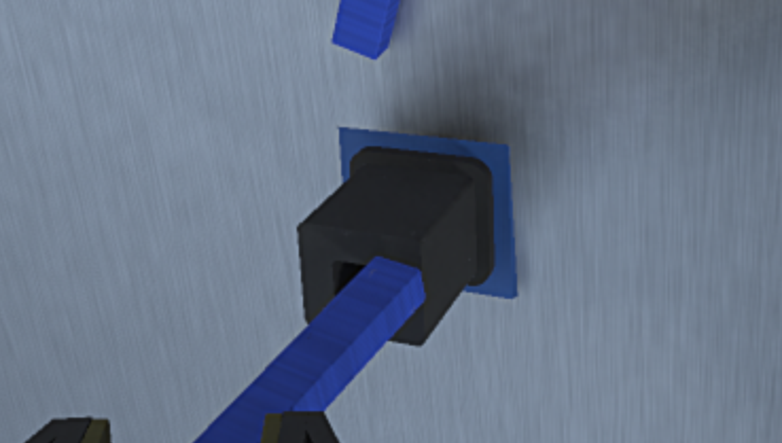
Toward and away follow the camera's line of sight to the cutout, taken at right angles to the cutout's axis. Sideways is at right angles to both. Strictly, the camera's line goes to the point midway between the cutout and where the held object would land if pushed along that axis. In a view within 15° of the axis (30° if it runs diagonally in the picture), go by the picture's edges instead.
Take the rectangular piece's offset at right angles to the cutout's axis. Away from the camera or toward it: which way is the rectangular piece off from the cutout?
toward
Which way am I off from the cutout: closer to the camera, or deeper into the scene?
Closer to the camera.
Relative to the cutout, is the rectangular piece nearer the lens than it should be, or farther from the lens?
Nearer
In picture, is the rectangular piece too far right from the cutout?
Yes
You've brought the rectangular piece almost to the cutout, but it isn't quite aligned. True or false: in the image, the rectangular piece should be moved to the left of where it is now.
True
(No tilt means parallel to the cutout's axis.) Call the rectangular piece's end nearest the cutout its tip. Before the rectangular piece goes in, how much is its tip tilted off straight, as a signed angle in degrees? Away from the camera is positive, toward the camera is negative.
-18°
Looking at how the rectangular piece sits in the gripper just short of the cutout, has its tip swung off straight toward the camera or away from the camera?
Its tip has swung 18° toward the camera.
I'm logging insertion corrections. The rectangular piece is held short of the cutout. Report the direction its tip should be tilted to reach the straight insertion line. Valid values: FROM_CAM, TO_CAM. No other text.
FROM_CAM
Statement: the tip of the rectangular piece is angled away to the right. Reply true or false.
true
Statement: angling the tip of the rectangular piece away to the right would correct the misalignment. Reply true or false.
false
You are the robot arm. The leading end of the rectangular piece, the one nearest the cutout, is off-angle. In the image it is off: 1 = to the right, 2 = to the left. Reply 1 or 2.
1
